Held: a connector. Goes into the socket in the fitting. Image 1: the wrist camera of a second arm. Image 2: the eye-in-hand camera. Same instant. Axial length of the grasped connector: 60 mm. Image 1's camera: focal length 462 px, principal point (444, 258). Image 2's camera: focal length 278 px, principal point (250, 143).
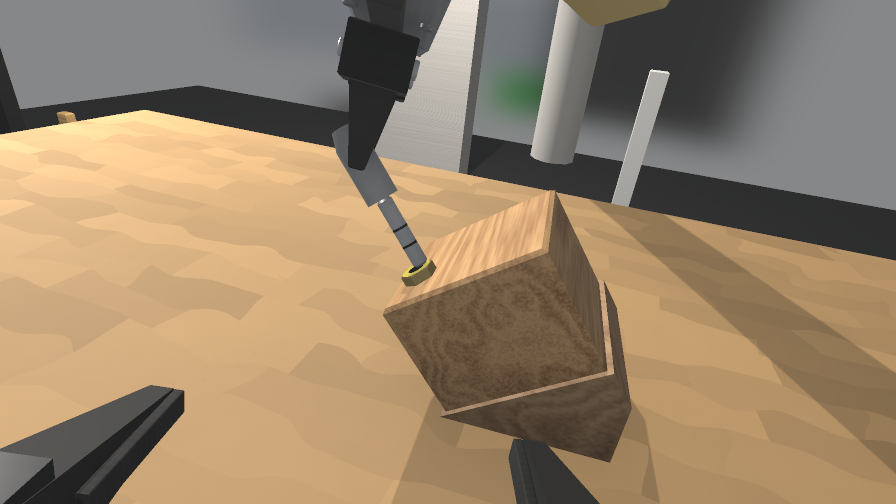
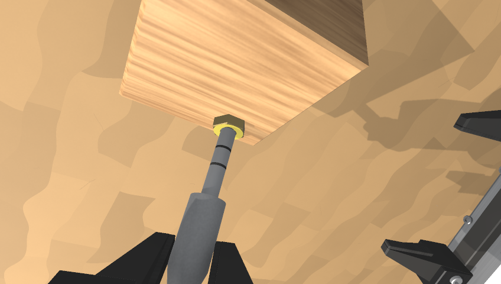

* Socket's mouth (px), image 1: (416, 268)
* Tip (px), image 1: (421, 264)
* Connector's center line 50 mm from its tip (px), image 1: (356, 152)
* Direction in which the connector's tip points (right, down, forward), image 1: [0.49, 0.85, 0.19]
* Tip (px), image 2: (229, 129)
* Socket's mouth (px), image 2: (228, 132)
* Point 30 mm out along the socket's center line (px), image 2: (215, 202)
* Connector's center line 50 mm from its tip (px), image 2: (190, 258)
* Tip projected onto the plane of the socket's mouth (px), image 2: (229, 129)
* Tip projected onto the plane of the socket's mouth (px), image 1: (421, 265)

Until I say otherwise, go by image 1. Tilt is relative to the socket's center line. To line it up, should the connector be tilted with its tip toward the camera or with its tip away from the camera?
Tilt it 5° with its tip away from the camera.

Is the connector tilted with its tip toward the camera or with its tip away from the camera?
It's tilted 5° with its tip toward the camera.
